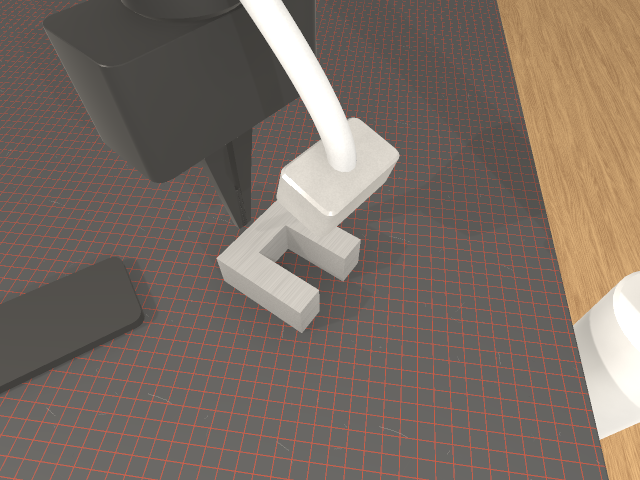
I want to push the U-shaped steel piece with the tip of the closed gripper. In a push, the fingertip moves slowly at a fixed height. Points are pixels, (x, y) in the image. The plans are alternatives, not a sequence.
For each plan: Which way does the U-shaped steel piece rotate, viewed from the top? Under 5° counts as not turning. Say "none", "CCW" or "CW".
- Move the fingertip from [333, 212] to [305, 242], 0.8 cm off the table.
none
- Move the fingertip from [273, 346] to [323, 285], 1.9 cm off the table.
CCW
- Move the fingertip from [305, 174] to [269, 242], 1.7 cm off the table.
CCW
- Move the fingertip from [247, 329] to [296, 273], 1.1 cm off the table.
CCW
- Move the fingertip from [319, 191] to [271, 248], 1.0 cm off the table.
CCW
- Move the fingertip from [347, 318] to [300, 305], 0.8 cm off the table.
CW
